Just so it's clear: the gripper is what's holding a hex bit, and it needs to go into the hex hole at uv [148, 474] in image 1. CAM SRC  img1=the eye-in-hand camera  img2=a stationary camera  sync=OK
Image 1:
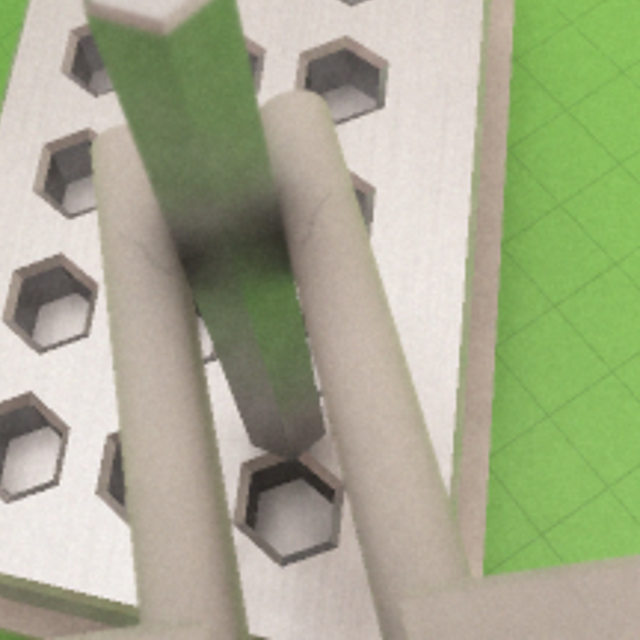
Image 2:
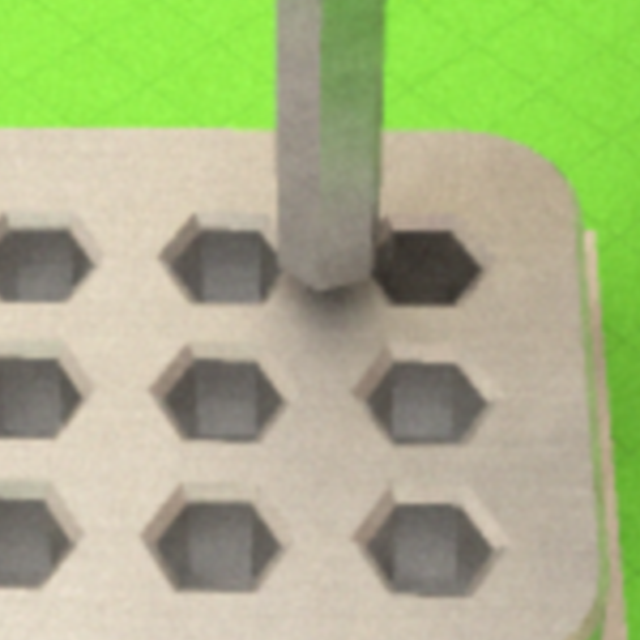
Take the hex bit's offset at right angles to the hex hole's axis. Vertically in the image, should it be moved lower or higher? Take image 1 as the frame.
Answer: Lower
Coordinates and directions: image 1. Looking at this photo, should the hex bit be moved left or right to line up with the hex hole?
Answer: It should be moved left.
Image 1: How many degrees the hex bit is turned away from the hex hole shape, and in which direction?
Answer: 20° counterclockwise
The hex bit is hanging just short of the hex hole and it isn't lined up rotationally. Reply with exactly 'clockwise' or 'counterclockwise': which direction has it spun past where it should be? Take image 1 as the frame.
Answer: counterclockwise
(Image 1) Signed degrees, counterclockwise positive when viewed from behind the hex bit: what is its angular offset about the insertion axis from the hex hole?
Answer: +20
